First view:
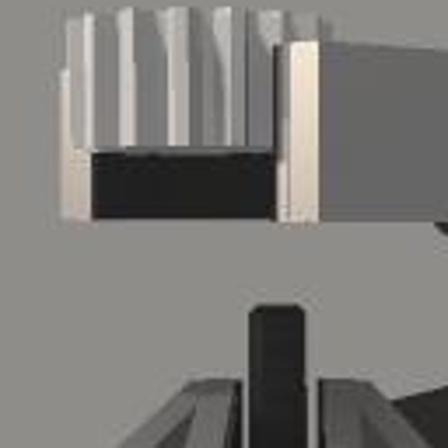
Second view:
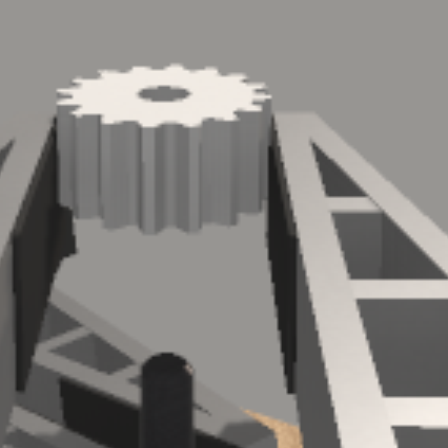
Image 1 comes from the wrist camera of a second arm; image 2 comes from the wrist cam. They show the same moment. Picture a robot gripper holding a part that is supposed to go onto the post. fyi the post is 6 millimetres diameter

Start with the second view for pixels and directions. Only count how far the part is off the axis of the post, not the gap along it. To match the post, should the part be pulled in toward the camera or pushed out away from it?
Pulled in
